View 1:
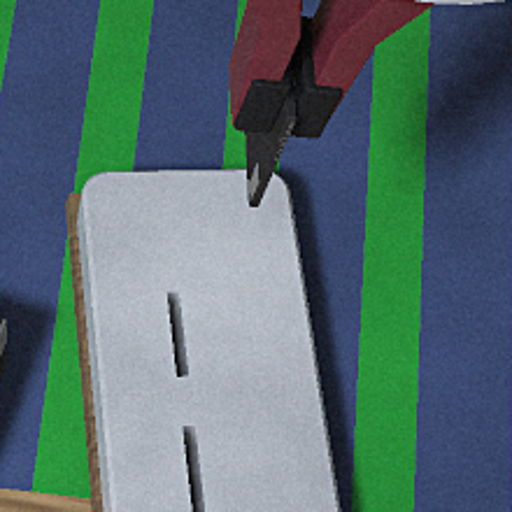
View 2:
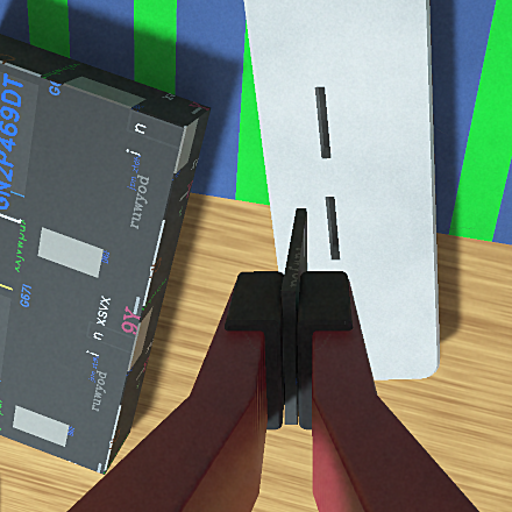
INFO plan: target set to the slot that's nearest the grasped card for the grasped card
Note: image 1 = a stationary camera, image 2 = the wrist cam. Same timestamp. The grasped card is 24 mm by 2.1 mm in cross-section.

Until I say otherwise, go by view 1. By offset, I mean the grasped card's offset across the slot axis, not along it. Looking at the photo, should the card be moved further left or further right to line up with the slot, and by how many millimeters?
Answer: Further left, 2.9 mm
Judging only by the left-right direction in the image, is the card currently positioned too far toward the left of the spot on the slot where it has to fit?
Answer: No
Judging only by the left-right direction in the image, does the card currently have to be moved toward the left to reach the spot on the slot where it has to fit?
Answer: Yes
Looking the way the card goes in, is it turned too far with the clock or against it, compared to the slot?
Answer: With it
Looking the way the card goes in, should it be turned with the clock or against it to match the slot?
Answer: Against it
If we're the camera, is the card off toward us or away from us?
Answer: toward us
